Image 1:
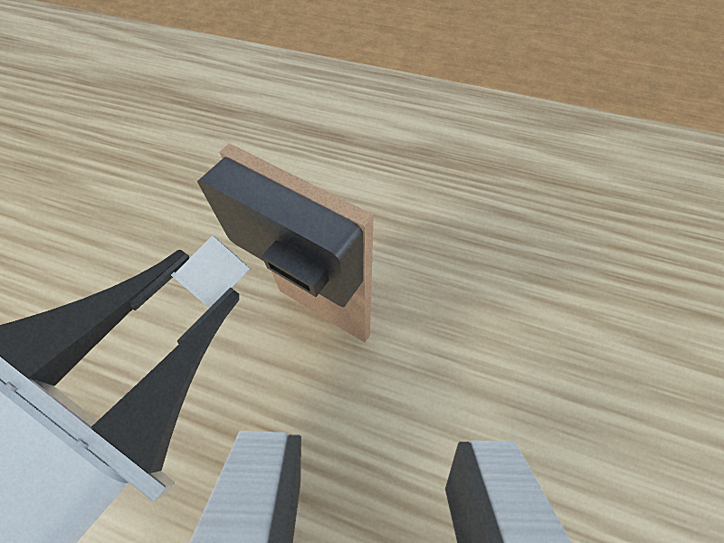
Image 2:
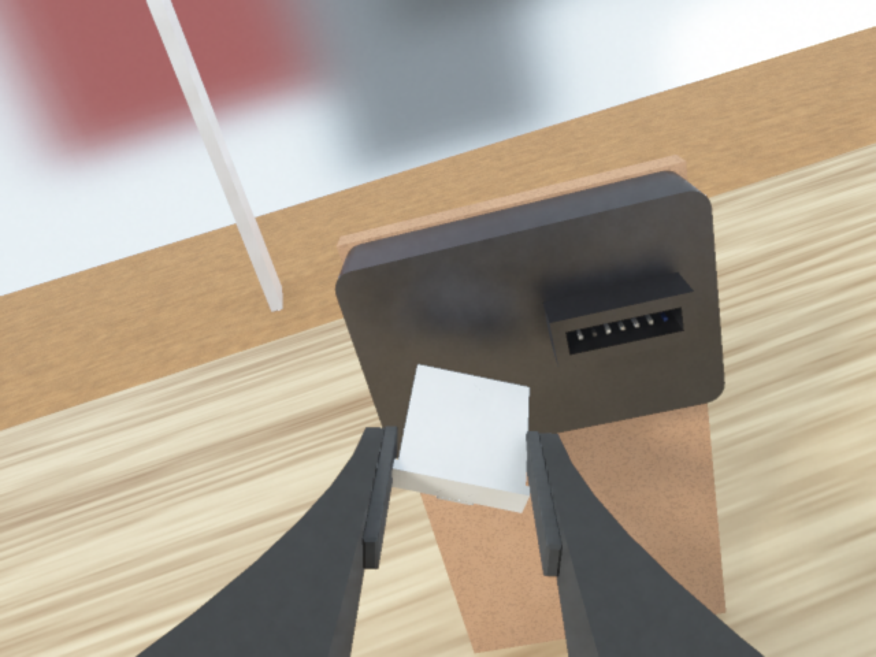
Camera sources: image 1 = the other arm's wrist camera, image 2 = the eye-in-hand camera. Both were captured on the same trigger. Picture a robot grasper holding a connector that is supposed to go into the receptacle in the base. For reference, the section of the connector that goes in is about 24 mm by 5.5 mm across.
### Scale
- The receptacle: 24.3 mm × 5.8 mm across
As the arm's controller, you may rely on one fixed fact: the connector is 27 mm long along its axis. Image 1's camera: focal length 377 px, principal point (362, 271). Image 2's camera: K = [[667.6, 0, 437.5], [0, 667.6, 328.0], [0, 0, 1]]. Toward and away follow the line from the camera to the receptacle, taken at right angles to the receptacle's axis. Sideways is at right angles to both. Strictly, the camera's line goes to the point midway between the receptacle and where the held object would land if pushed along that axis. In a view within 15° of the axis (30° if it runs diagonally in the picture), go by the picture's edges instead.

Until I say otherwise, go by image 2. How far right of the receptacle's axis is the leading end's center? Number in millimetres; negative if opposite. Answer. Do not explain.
-34.0
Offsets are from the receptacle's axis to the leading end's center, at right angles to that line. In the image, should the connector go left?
No
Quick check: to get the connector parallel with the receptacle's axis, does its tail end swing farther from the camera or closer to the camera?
closer
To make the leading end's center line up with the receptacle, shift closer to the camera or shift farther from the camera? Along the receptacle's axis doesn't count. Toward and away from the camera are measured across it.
closer
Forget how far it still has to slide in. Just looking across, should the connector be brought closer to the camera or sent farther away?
closer
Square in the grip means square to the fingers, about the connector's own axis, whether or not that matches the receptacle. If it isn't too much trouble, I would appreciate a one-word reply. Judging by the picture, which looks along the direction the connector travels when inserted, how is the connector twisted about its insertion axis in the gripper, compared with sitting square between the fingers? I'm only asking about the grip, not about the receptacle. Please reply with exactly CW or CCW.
CW
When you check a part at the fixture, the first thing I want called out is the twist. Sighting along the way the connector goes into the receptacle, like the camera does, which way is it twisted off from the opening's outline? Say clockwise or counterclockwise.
clockwise
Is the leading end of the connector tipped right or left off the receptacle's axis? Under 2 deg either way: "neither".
right
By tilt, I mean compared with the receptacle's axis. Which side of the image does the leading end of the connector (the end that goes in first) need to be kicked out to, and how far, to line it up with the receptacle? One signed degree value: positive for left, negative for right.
11°
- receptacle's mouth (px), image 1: (288, 276)
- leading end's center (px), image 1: (232, 252)
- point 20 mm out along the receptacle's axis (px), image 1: (261, 309)
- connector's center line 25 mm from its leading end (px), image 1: (196, 289)
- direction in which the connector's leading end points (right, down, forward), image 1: [0.66, -0.74, 0.13]
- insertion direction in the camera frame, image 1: [0.54, -0.73, 0.41]
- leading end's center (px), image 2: (471, 383)
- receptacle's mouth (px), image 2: (624, 331)
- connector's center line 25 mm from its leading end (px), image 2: (459, 481)
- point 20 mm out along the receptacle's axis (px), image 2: (650, 380)
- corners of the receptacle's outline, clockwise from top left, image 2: (565, 332), (681, 306), (684, 331), (569, 355)
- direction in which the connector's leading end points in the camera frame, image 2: [0.12, -0.68, 0.73]
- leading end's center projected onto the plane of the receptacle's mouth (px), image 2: (470, 376)
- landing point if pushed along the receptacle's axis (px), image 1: (236, 247)
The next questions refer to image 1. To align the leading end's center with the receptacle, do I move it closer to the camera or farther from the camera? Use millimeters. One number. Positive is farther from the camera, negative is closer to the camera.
-19.8
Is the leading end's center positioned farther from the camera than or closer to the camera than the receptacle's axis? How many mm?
farther, 19.8 mm
